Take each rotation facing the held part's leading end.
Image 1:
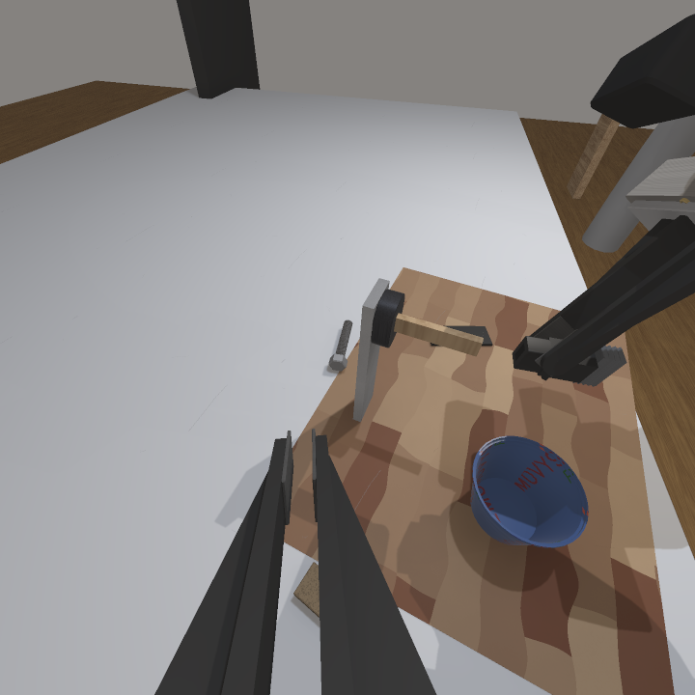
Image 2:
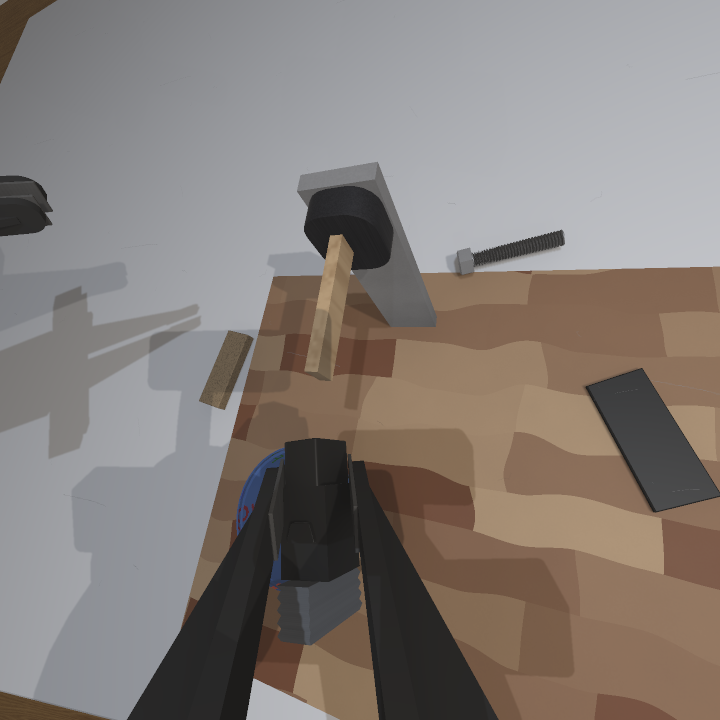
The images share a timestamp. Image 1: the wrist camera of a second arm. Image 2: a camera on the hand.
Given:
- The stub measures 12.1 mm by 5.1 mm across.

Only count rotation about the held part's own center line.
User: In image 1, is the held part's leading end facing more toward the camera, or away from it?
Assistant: Toward
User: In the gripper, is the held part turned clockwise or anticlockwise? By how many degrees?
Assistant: Clockwise, 30.5 degrees
